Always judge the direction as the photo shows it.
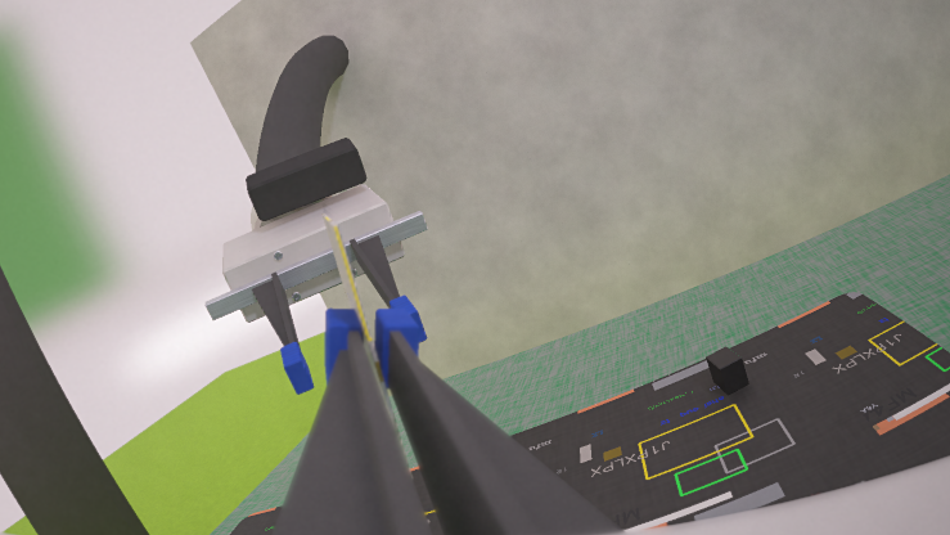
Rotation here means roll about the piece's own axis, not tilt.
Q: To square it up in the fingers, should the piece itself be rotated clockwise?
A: yes
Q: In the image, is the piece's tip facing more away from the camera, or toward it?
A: away
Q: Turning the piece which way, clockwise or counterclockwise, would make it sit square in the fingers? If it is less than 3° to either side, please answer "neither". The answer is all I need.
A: clockwise
